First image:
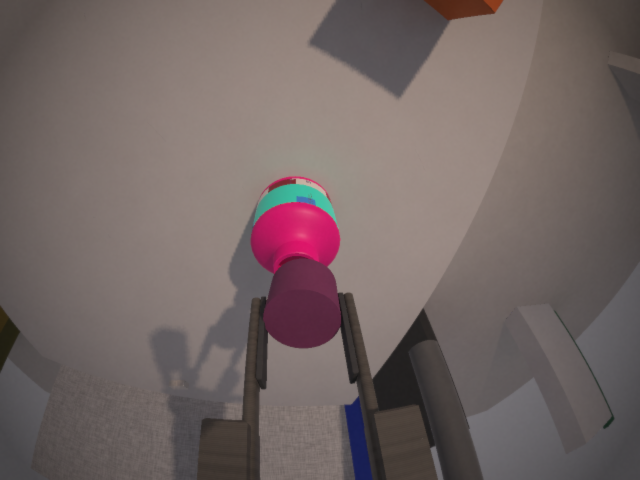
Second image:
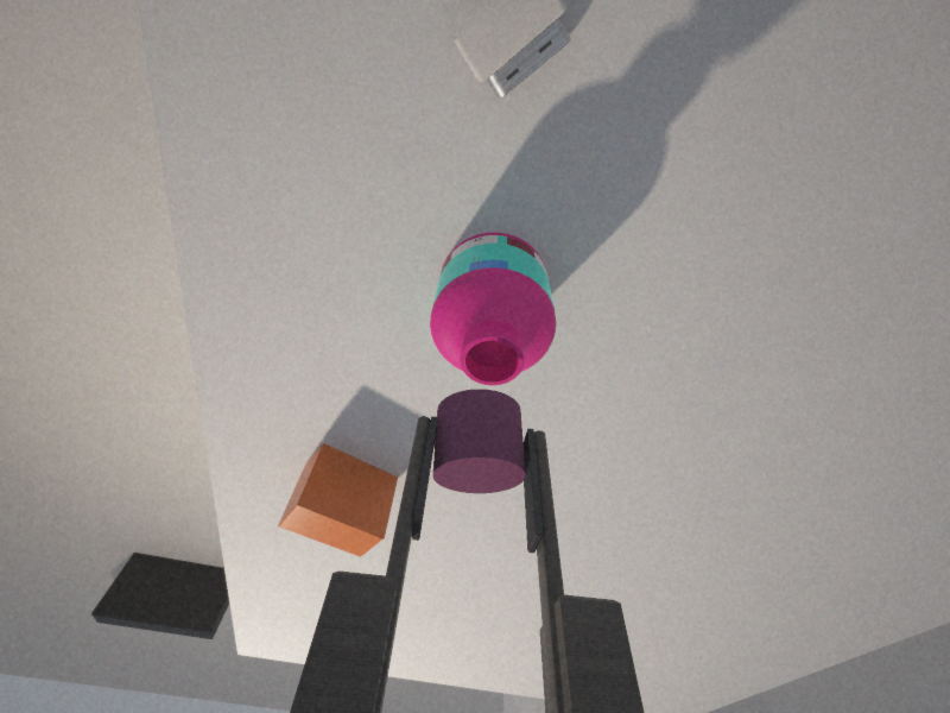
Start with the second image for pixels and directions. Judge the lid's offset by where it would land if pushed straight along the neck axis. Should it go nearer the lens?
Yes

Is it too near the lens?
No

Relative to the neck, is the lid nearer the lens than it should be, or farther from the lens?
Farther

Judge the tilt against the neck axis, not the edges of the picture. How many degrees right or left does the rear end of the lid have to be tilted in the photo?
2° left.

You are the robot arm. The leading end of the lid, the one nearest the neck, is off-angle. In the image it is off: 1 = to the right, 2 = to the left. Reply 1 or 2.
2

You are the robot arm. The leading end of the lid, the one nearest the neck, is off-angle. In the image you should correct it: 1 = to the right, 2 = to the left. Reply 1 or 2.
1

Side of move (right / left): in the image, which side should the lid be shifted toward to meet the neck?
Right

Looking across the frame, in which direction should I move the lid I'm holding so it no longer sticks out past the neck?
To the right.

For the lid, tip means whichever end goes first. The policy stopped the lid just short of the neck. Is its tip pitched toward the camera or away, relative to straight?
Its tip is pitched toward the camera.

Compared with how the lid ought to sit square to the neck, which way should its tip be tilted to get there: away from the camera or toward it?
Away from the camera

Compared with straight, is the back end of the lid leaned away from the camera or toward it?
Away from the camera
